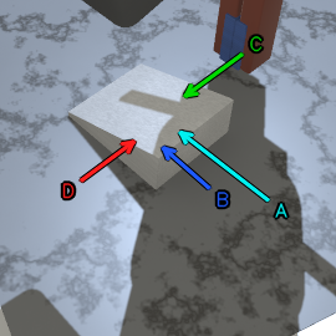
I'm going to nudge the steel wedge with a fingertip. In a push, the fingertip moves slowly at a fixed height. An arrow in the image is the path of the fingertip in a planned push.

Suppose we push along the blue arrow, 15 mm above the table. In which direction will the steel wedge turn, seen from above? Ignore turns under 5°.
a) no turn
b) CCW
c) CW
c
